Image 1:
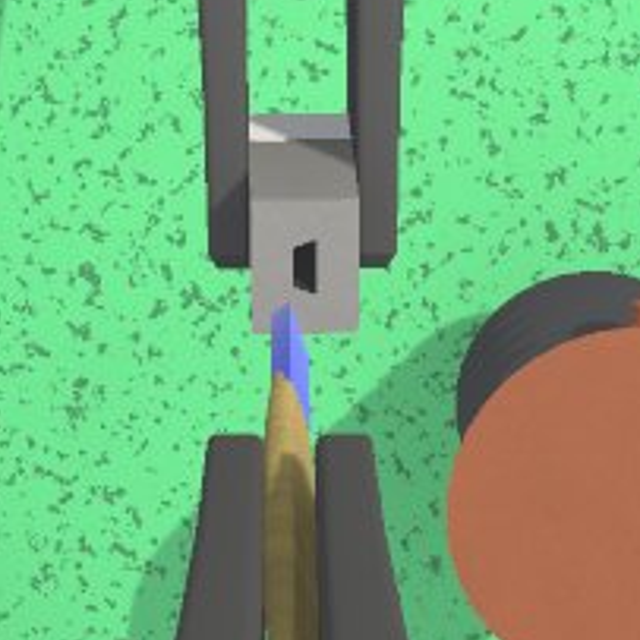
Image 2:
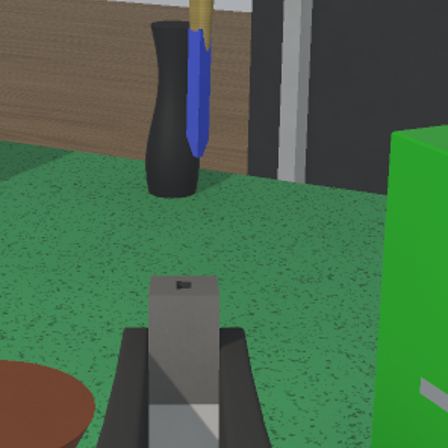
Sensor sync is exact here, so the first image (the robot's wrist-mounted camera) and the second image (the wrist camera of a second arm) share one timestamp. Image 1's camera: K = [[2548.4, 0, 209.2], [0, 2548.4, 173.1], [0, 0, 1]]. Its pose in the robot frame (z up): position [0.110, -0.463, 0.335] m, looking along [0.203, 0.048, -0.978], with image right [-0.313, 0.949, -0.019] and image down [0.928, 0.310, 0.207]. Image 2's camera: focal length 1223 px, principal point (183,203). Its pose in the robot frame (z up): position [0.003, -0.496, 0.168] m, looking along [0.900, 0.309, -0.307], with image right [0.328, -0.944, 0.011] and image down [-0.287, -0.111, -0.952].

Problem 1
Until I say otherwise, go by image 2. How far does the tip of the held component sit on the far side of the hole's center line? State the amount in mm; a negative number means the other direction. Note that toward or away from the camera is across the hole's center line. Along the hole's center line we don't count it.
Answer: -3.6

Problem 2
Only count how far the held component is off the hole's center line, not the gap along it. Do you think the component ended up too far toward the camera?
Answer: Yes

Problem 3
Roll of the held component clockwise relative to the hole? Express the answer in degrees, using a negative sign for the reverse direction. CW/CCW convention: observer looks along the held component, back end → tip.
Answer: -18

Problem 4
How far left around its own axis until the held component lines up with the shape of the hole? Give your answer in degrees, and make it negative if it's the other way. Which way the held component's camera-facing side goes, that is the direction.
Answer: 18

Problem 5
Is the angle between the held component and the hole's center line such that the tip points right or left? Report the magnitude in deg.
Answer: left, 1°

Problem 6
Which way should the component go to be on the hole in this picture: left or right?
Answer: left

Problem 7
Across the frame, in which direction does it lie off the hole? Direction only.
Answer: right

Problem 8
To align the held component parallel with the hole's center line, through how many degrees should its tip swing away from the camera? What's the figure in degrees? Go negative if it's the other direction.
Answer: -1
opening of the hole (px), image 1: (304,267)
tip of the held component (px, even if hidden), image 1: (288,319)
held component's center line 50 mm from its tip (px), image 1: (290,603)
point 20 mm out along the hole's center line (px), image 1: (311,357)
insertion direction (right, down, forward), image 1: [0.00, -0.36, 0.93]
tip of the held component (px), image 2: (197,156)
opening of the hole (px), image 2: (183,285)
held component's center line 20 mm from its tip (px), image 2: (201,16)
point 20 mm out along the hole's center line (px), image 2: (183,152)
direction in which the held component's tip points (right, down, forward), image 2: [-0.02, 0.98, 0.17]
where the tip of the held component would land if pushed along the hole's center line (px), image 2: (197,290)
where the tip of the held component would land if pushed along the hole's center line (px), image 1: (283,232)
